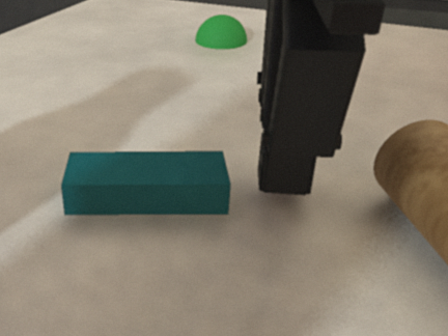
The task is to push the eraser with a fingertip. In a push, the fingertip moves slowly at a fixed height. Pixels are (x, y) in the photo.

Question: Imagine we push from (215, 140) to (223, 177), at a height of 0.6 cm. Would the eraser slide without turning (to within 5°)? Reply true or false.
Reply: false
